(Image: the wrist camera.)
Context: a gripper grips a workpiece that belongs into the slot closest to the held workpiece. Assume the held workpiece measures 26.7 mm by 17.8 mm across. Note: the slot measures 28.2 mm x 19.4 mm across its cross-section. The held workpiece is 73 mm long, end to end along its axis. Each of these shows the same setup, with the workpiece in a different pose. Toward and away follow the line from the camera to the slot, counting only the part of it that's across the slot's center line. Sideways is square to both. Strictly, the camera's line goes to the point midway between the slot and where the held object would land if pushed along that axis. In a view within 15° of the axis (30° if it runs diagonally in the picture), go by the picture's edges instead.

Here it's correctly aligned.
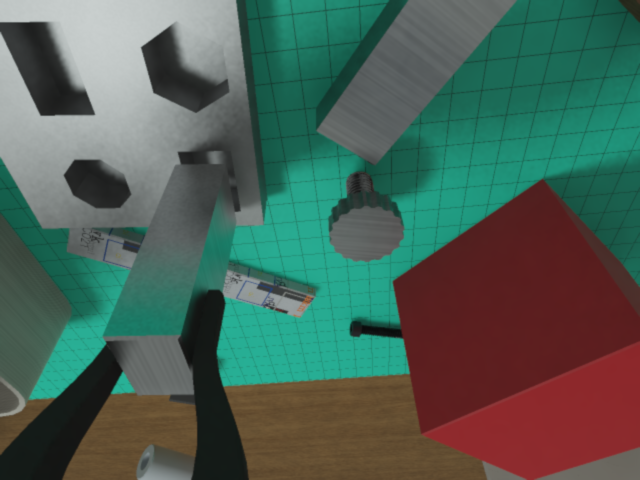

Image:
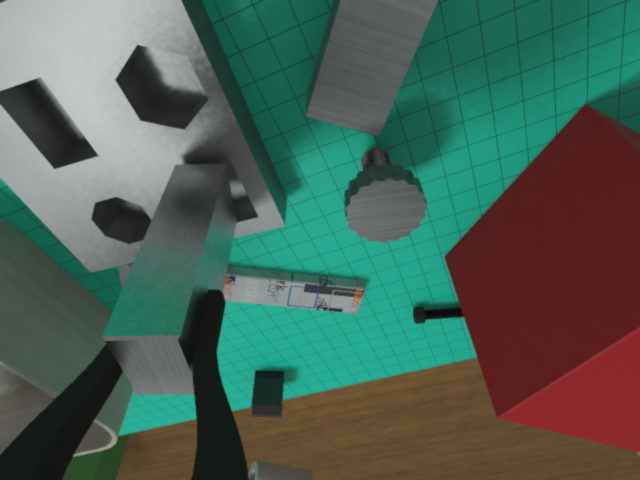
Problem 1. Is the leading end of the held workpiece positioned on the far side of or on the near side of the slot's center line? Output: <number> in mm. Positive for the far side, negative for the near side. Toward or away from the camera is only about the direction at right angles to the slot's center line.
-1.4

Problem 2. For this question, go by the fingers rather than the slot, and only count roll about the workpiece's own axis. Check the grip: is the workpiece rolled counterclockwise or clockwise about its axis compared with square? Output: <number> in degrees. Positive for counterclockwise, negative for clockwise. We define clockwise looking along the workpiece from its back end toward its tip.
0

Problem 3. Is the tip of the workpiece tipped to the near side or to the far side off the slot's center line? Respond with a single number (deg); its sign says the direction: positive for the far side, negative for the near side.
-1

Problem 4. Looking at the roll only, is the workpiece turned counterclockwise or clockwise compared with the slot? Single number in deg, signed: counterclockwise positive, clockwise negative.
-16

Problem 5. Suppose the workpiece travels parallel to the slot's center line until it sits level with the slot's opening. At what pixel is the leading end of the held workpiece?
(209, 188)

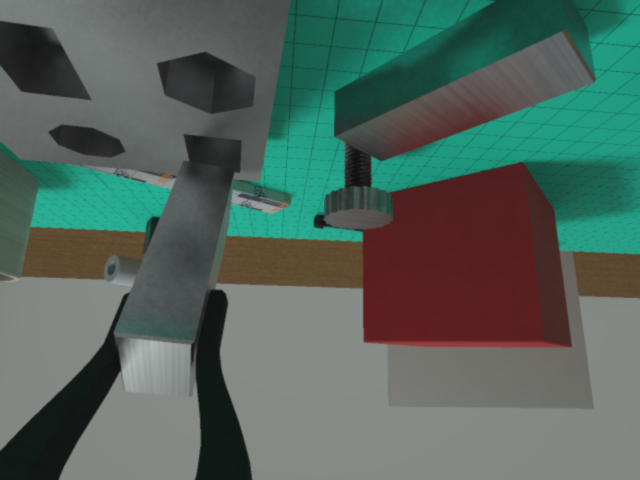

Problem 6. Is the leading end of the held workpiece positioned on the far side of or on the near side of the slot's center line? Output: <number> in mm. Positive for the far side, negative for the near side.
5.0

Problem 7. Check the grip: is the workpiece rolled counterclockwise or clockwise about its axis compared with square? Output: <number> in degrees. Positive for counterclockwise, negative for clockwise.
-13

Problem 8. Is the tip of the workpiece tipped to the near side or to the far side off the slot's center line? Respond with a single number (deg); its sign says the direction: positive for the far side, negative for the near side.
32

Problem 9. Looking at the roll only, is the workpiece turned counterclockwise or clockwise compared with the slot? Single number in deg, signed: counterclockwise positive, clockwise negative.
-1

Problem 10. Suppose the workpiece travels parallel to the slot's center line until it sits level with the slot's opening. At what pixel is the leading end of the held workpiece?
(211, 160)
